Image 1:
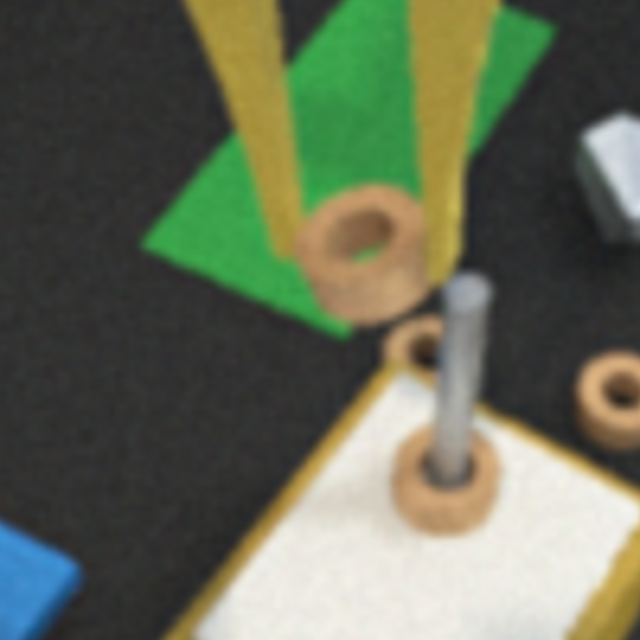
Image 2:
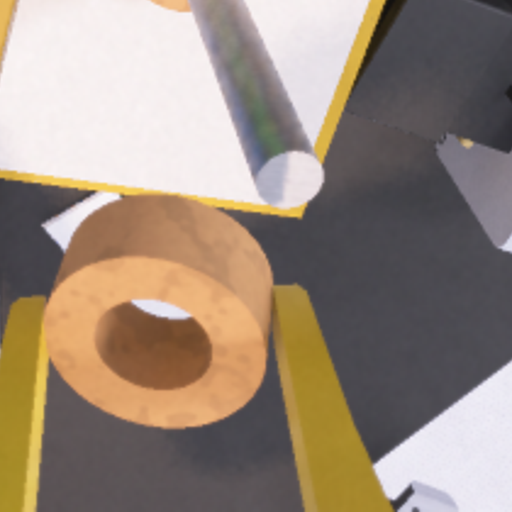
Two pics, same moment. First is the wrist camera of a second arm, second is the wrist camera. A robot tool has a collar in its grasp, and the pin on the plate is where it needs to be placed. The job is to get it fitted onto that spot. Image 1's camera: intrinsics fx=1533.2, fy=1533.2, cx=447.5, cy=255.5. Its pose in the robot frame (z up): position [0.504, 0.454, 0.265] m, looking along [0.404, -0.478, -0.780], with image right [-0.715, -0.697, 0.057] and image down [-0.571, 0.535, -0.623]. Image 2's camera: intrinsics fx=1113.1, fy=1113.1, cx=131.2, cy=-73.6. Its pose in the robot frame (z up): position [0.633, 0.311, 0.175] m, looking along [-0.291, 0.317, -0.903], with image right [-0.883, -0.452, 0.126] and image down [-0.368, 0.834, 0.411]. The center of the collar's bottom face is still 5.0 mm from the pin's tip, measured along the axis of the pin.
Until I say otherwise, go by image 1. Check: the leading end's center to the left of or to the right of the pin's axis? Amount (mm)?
left, 12.4 mm
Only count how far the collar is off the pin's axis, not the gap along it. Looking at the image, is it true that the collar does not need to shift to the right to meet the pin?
No
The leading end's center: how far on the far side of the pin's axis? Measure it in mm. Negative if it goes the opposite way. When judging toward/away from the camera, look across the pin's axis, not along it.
-1.9
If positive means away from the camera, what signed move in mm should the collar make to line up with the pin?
+1.9 mm
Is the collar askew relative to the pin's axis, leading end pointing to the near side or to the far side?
near side
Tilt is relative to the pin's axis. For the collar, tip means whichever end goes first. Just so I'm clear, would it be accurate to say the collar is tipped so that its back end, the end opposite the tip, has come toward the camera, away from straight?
No
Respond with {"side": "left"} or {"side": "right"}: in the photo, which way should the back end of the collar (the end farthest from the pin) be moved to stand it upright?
{"side": "right"}
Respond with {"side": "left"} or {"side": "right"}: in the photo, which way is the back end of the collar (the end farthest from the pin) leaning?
{"side": "left"}
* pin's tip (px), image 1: [466, 291]
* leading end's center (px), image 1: [376, 273]
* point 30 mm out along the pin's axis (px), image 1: [482, 143]
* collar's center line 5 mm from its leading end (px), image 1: [365, 249]
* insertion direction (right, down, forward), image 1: [-0.06, 0.62, 0.78]
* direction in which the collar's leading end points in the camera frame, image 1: [0.24, 0.66, 0.71]
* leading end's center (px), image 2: [168, 275]
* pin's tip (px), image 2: [289, 180]
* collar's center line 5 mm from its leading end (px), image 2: [158, 319]
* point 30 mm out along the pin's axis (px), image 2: [410, 472]
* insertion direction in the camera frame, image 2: [-0.13, -0.41, 0.90]
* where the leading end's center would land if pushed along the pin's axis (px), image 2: [159, 236]
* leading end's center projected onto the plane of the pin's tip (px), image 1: [375, 296]
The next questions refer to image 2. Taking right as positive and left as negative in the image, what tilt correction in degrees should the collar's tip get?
-17.4°
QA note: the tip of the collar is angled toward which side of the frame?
Right
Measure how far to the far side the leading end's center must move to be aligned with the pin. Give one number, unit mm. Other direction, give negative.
-1.6
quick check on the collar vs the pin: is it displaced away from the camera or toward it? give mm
away from the camera, 1.6 mm
